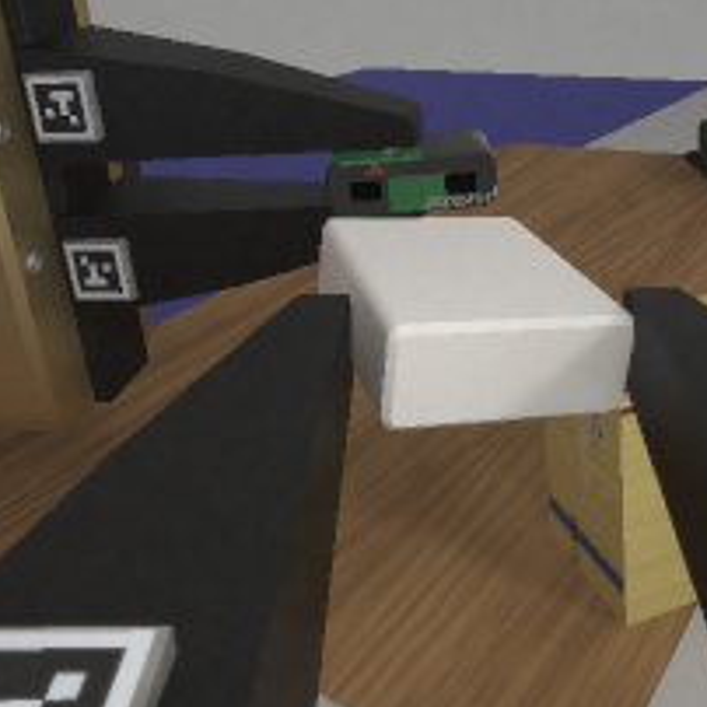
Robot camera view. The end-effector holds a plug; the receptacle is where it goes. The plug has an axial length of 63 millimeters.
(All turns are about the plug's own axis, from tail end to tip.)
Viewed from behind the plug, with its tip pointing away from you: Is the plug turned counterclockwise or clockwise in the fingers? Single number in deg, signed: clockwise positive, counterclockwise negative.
7.3
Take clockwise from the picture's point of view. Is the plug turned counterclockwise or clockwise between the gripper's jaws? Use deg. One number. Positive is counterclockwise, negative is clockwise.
-7.3
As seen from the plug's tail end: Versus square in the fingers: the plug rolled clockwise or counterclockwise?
Clockwise
